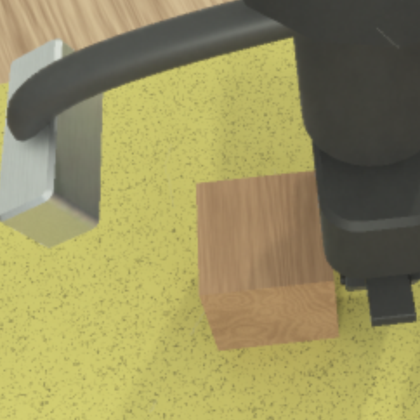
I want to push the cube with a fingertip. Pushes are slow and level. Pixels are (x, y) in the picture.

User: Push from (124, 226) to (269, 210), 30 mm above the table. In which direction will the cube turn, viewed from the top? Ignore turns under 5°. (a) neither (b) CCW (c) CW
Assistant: c
